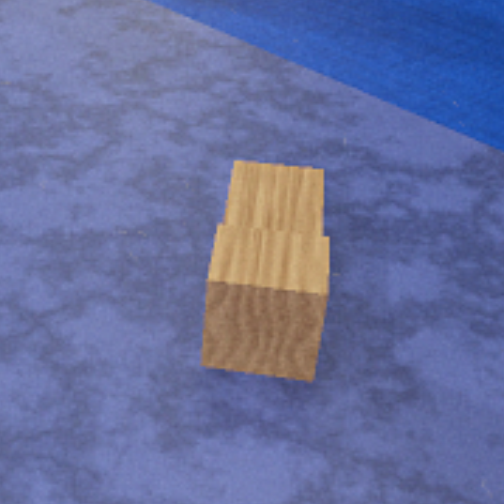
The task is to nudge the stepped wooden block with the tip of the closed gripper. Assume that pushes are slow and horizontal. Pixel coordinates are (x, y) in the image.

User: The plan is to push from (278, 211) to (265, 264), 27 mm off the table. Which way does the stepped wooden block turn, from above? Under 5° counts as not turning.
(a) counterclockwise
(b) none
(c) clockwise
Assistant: b
